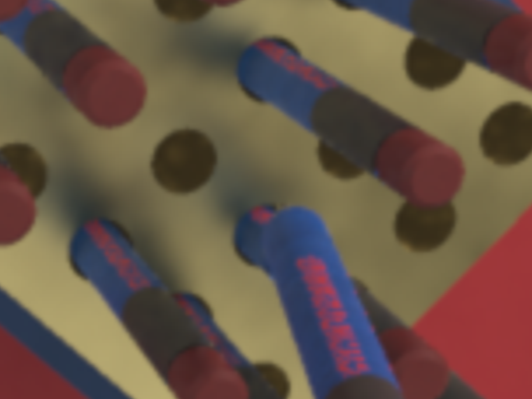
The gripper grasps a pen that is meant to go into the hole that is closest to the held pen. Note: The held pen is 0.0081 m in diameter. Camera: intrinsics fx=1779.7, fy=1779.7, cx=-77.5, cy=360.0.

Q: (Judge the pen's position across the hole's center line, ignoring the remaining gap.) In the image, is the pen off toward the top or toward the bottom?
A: Top

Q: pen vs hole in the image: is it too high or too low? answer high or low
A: high

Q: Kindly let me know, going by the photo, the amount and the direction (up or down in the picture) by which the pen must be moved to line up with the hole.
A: Down, 5 mm

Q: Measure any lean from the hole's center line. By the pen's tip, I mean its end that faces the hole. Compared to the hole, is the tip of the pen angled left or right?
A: Right.

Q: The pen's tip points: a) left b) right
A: b

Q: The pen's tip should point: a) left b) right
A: a
